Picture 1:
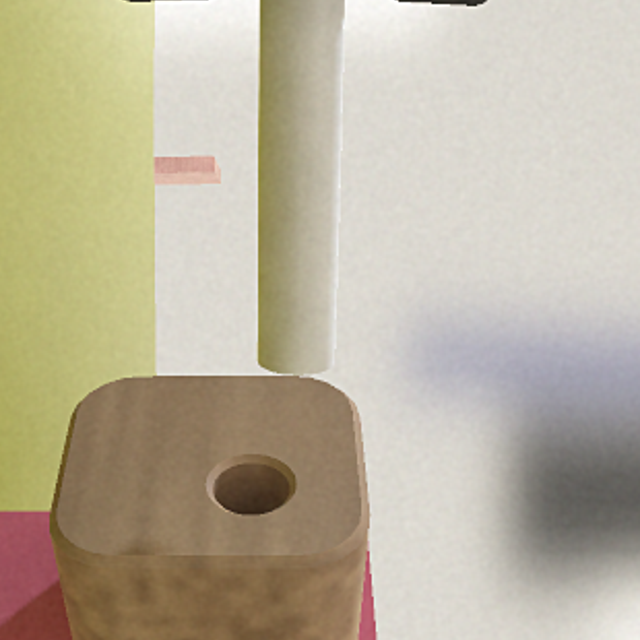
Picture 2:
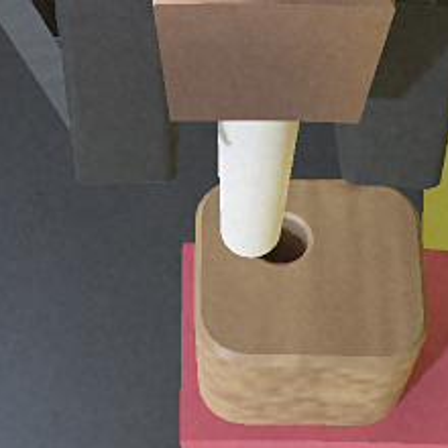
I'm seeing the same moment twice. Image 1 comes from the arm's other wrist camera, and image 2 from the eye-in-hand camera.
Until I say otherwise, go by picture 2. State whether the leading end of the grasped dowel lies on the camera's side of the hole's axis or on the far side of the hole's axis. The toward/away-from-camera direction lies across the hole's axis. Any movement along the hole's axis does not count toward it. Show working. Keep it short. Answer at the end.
Picture 2: tip at (250, 229), hole at (280, 238)
Picture 1: tip at (296, 361), hole at (251, 483)
Let g be the gap along the axis, d the offset away from picture 2's camera, and s the offset to the right in picture 2
s ≈ -3.5 mm
In picture 2 it looks 0.6 mm out along the axis: 0.51 g + 0.86 d + 0.02 s = 0.6
In picture 1 it looks 10.4 mm out along the axis: 0.74 g - 0.67 d + 0.07 s = 10.4
Solving: g = 9.8 mm, d = -5.0 mm
Answer: camera's side
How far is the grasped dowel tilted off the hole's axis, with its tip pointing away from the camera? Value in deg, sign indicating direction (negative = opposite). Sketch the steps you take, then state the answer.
If it were straight, the grasped dowel would be seen about 31° from end-on
It's seen about 17° from end-on
Its tail end leans 31 - 17 = 14° towards the camera, so its tip points away from the camera
Answer: 14
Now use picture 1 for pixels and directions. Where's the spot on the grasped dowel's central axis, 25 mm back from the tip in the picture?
(300, 66)
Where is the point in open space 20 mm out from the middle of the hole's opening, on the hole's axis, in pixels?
(248, 288)
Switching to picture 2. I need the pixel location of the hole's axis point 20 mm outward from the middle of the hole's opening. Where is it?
(289, 144)
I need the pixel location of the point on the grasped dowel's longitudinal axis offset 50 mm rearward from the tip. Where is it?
(265, 22)
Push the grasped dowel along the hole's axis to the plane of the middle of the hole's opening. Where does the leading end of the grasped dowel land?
(248, 271)
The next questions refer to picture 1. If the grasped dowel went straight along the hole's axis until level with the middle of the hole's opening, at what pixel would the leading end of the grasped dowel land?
(294, 448)
